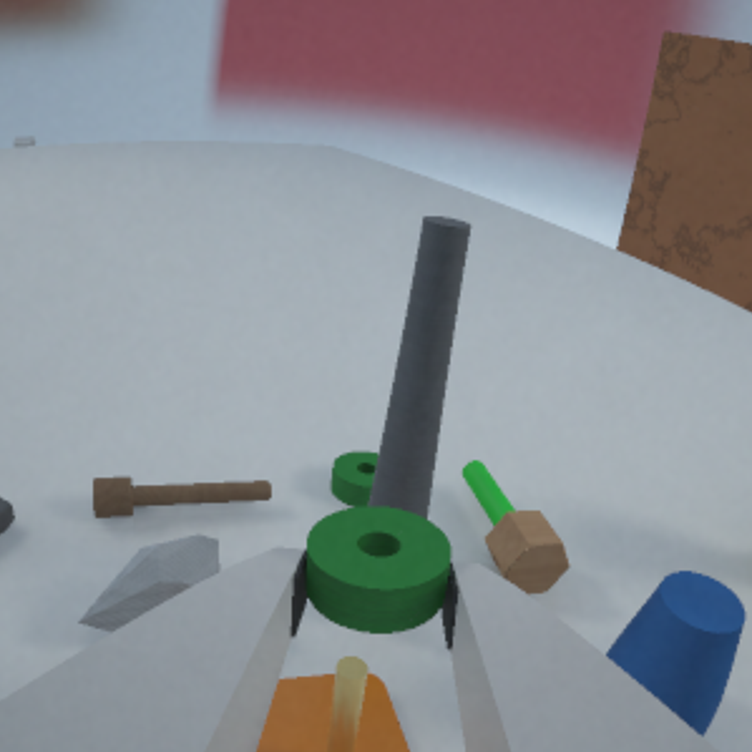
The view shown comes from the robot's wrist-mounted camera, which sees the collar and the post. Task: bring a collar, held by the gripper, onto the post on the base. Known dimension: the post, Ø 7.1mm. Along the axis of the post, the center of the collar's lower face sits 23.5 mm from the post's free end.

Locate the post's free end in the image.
(352, 667)
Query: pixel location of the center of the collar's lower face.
(375, 588)
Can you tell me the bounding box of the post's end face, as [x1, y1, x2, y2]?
[336, 656, 367, 679]
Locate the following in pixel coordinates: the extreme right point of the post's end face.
(368, 670)
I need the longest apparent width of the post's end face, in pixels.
32 px
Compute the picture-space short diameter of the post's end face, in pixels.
23 px
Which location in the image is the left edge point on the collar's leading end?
(306, 580)
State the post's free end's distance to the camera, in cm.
16.0 cm
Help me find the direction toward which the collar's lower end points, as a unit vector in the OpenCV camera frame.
[-0.09, 0.87, 0.49]
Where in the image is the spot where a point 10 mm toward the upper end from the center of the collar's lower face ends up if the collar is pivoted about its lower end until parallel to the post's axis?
(381, 549)
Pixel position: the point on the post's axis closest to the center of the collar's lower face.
(363, 588)
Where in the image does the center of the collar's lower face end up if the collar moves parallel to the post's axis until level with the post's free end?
(362, 667)
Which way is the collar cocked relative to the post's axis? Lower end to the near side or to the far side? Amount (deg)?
near side, 2.0°
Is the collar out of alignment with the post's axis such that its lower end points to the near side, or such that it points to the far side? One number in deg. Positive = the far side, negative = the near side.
-2.0
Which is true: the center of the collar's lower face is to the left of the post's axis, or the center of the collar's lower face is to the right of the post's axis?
right
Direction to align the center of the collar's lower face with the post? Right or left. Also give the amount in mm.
left, 2 mm
